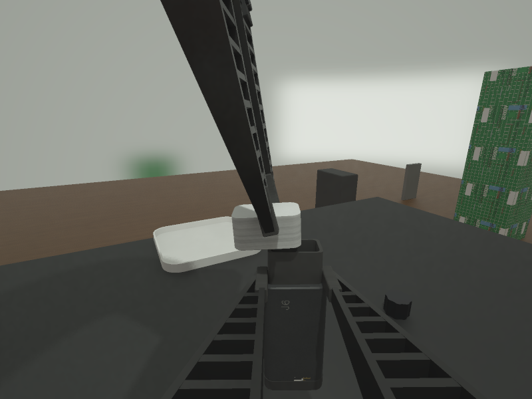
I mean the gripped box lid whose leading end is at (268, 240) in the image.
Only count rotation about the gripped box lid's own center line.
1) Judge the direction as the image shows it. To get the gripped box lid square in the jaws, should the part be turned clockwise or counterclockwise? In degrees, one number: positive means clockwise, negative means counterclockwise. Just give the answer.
5
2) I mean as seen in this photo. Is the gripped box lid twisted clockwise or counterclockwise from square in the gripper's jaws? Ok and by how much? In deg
5° counterclockwise
